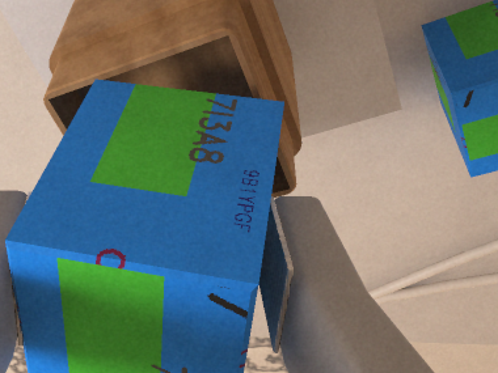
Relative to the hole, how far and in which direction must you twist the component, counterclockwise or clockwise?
Twist it 25° counterclockwise.
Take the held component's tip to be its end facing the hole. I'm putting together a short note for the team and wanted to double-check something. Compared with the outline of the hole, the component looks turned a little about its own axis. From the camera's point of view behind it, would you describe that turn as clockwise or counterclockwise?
Clockwise
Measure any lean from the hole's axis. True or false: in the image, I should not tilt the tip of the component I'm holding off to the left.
False
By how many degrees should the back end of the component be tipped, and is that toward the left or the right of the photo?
7°, toward the right.
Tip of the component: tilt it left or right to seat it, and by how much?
Left by 7°
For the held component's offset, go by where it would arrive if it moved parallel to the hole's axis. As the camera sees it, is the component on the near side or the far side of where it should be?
the far side
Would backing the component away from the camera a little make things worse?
Yes
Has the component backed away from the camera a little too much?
Yes
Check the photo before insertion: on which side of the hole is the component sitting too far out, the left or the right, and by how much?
The right, 2.8 mm
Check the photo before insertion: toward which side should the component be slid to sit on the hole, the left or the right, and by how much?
The left, 2.8 mm
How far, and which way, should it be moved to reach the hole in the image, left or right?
2.8 mm left
